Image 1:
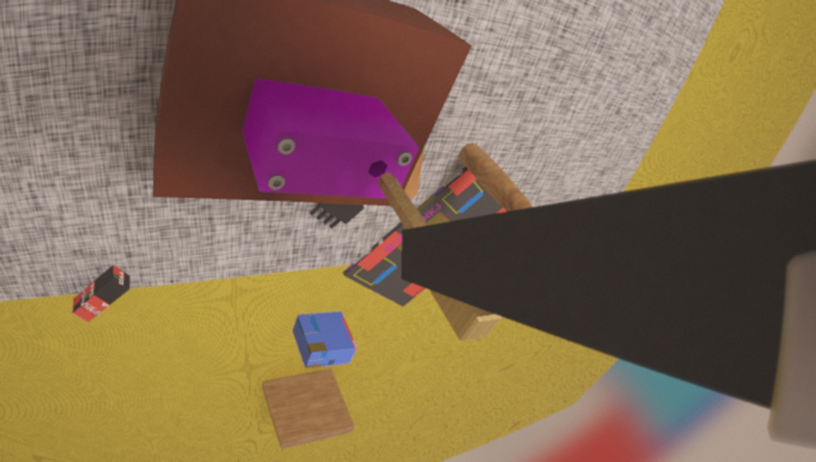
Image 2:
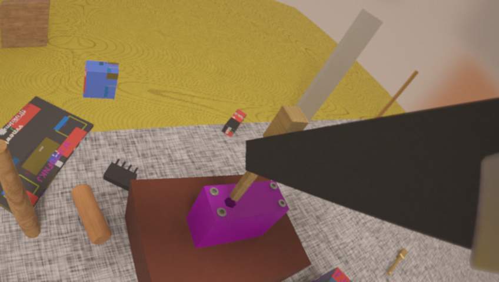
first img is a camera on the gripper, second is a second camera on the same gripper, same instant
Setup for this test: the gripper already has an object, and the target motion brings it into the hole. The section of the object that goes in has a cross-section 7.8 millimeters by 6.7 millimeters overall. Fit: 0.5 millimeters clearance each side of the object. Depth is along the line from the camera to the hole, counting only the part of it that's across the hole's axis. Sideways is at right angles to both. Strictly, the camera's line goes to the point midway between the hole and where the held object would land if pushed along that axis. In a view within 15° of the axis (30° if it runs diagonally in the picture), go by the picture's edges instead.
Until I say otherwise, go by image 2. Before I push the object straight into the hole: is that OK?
Yes. It's lined up and straight, so push it straight in.
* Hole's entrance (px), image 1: (377, 168)
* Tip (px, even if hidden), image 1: (385, 179)
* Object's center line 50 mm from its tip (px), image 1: (443, 268)
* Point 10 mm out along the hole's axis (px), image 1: (387, 183)
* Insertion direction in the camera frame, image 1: [-0.41, -0.67, 0.62]
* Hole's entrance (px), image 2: (230, 202)
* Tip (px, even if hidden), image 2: (234, 196)
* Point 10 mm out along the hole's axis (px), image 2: (235, 194)
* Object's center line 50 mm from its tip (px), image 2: (271, 147)
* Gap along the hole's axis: 8.0 mm
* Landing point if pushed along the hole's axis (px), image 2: (230, 202)
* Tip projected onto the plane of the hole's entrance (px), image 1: (378, 168)

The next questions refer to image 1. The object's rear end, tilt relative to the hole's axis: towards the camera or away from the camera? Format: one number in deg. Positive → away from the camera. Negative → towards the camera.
0

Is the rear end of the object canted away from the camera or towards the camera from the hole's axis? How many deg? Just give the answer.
0 degrees
